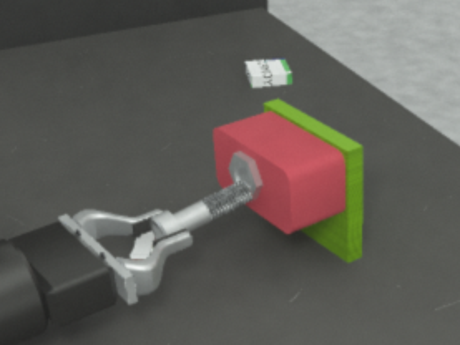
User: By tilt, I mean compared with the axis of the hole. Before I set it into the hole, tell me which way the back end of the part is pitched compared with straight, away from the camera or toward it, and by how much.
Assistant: Away from the camera by 6°
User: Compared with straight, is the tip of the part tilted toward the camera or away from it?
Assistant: The tip is tilted 6° toward the camera.
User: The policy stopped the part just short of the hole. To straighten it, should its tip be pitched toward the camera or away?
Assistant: Its tip should be pitched away from the camera.
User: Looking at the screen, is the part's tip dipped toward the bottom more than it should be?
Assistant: No
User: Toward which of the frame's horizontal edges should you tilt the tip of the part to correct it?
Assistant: Toward the bottom edge
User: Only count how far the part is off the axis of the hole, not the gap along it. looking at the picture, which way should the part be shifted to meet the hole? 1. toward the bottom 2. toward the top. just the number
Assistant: 2
